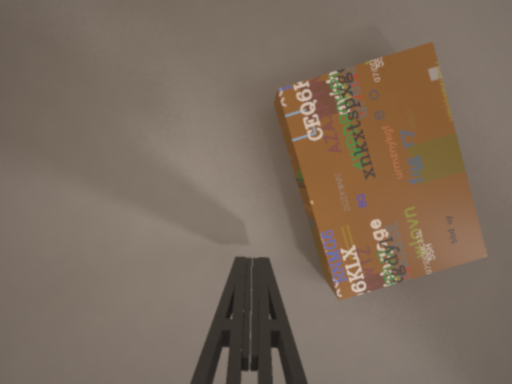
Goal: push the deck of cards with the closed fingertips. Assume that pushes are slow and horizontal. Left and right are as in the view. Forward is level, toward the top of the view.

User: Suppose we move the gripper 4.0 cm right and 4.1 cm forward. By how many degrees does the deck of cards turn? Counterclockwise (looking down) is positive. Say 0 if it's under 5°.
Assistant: -14

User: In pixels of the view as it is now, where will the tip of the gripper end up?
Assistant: (352, 163)

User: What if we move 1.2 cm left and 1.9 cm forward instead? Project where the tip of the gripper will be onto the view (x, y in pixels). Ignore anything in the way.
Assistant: (222, 217)

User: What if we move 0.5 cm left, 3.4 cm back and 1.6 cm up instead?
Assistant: (236, 379)
